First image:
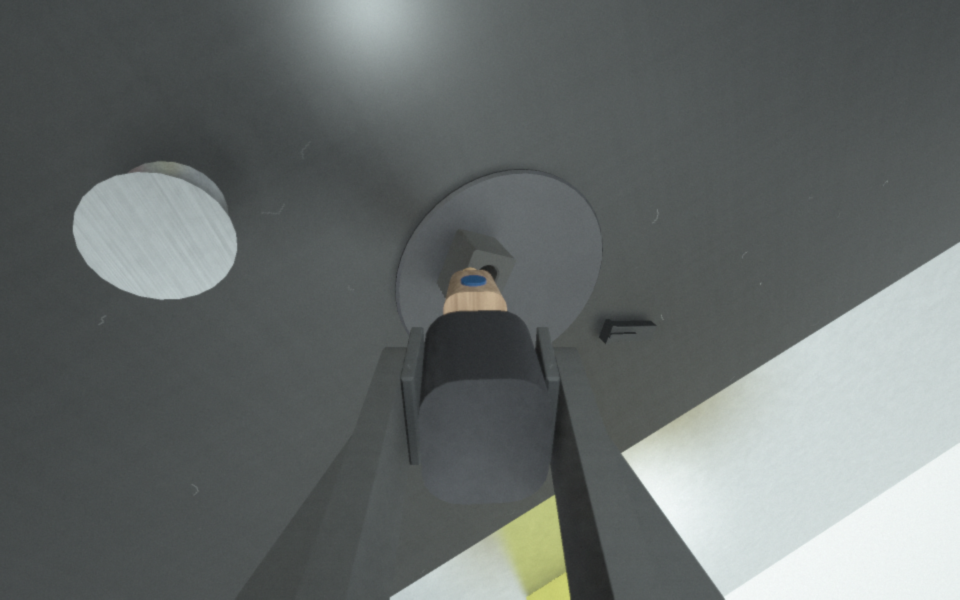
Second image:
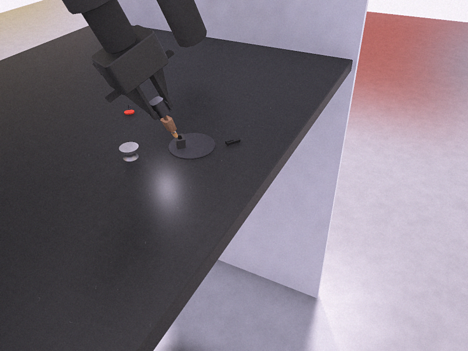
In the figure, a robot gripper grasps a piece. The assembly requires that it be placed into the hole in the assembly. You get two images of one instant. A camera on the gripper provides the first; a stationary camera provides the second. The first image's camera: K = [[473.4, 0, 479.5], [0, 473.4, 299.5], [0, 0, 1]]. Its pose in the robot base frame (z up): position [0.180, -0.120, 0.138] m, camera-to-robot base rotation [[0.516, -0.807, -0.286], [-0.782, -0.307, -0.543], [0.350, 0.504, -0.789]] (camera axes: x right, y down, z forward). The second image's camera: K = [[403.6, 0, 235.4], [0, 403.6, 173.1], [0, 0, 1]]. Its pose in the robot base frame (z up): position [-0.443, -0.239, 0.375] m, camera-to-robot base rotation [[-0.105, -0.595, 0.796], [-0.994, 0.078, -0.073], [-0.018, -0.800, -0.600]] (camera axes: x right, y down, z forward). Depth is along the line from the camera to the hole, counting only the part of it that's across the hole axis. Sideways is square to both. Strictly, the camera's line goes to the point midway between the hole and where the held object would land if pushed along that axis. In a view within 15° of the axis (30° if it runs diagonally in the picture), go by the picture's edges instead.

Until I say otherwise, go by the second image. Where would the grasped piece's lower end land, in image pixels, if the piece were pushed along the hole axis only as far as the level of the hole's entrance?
(176, 137)
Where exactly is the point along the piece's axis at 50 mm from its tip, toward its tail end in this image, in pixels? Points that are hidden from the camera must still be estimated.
(162, 112)
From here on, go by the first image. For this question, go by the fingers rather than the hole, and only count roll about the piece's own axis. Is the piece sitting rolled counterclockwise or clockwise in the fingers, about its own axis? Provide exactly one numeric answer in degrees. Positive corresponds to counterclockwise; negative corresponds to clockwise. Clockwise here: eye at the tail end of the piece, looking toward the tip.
0
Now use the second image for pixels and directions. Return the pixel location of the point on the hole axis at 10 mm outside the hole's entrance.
(179, 132)
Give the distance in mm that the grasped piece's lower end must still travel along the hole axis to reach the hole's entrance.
2.4 mm
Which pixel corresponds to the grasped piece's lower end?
(176, 136)
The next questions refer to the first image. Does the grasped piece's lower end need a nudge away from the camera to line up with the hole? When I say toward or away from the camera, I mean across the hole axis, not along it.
Yes
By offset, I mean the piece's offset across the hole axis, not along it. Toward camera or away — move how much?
5.1 mm away from the camera.
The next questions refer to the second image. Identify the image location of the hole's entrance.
(179, 137)
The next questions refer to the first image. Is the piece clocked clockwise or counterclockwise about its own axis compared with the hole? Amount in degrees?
Counterclockwise, 21 degrees
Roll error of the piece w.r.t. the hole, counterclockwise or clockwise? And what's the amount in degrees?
Counterclockwise, 21 degrees
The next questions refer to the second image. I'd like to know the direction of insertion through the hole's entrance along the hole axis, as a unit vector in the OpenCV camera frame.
[0.02, 0.80, 0.60]
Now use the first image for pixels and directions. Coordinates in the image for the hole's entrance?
(483, 284)
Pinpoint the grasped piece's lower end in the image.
(469, 283)
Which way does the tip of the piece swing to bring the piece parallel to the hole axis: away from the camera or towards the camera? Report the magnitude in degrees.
Towards, 17 degrees
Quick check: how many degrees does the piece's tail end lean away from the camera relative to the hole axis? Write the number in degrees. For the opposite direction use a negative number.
-17
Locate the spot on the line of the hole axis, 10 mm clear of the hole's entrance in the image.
(495, 300)
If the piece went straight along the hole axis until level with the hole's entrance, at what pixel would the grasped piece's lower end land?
(467, 280)
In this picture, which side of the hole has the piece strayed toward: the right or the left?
It has strayed toward the left.
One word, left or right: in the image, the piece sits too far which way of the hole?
left
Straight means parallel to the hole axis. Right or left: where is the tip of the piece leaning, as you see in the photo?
right
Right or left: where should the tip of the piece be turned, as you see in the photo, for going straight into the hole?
left
